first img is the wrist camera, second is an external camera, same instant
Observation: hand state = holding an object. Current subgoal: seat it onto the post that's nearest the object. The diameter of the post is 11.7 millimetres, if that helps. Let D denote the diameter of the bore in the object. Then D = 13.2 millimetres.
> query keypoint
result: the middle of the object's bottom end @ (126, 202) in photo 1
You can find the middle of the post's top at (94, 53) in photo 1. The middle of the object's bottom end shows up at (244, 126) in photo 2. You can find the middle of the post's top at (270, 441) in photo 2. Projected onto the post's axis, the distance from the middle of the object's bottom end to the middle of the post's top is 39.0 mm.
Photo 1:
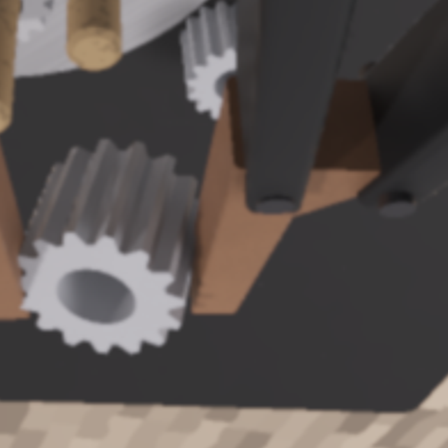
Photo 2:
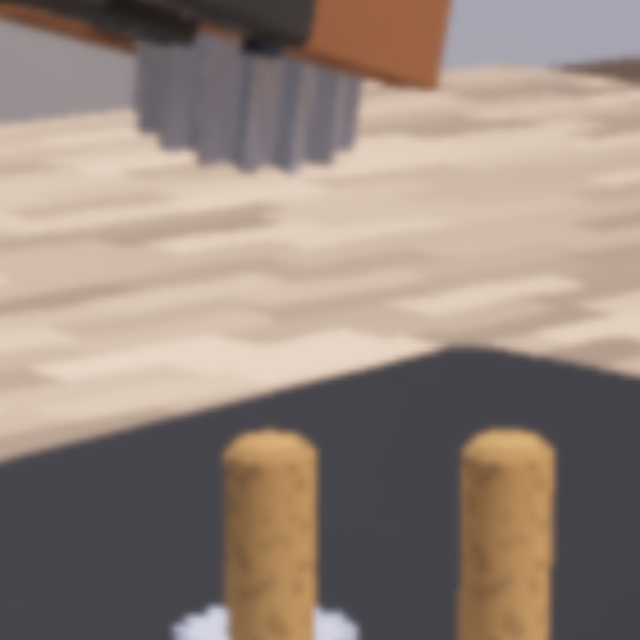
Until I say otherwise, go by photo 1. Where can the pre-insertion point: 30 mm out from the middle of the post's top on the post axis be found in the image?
(95, 157)
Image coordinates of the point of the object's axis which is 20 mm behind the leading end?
(100, 283)
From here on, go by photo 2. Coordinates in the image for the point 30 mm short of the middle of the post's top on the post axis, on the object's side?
(268, 206)
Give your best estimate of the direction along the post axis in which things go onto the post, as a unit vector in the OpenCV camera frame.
[0.00, 0.91, 0.41]
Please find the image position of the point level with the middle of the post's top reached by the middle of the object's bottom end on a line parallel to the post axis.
(247, 432)
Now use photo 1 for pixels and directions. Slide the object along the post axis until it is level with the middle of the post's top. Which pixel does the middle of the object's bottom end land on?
(120, 60)
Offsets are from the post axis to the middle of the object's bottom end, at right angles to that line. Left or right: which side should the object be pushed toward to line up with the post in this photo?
left
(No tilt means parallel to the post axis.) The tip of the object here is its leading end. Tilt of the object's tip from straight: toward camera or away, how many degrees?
Away, 7°
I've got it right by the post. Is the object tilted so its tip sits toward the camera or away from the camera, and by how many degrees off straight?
Tip away from the camera, 7°
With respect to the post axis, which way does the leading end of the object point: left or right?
right
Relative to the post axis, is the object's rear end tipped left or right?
left
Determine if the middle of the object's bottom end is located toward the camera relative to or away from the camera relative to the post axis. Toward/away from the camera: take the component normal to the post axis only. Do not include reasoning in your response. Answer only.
away
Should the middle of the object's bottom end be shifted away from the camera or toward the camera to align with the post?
toward
